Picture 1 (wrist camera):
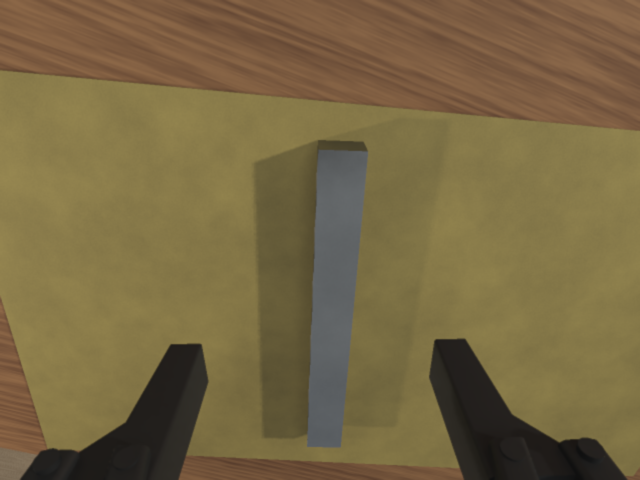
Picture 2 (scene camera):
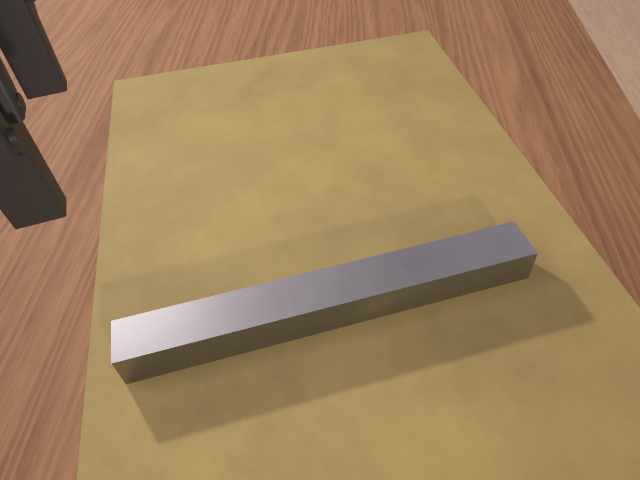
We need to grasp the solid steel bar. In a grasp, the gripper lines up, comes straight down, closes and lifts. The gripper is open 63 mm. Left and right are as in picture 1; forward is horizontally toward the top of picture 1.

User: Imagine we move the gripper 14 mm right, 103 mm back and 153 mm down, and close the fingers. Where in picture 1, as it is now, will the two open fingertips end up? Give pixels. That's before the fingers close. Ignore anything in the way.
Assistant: [292, 318] and [379, 317]

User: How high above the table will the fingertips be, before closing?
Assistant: 7 mm

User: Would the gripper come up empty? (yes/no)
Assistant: no
